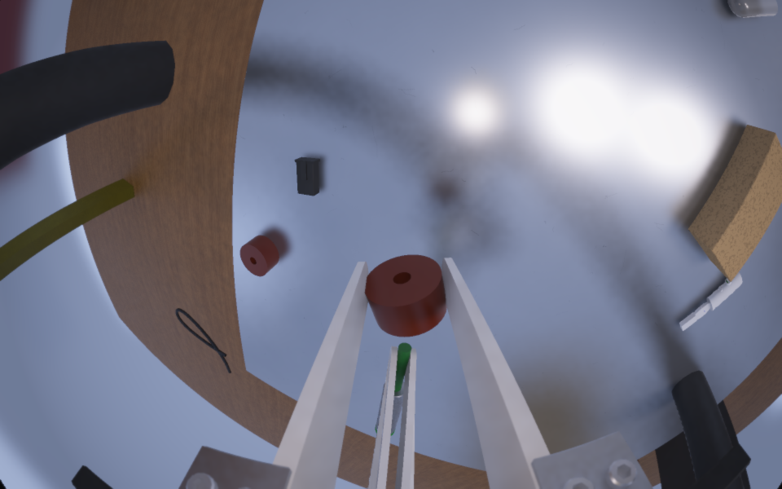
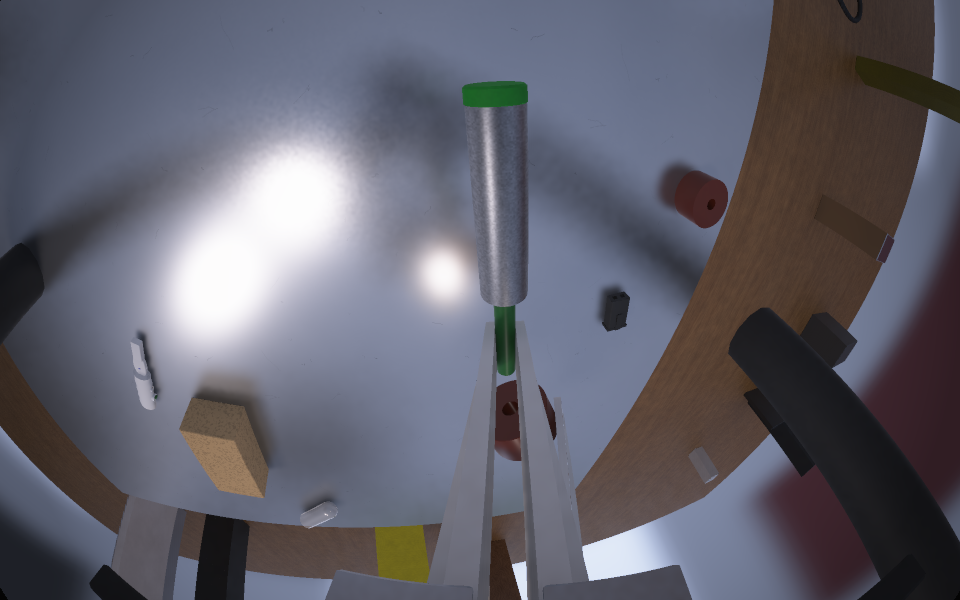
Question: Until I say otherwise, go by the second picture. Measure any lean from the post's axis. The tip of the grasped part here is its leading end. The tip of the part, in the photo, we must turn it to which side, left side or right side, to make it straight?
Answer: right
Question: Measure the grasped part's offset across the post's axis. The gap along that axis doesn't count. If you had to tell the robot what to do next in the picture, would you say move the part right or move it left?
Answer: I'd say move it left.
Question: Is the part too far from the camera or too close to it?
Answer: Too close to the camera, by 1.0 mm.
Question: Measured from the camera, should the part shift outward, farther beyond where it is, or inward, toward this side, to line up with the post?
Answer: Outward
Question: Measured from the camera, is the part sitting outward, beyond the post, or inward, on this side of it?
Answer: Inward
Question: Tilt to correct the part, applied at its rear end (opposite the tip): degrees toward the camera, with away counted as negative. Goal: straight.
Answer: -6°
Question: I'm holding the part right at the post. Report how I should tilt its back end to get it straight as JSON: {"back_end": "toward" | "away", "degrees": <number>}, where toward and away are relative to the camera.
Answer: {"back_end": "away", "degrees": 6}
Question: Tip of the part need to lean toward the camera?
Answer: Yes
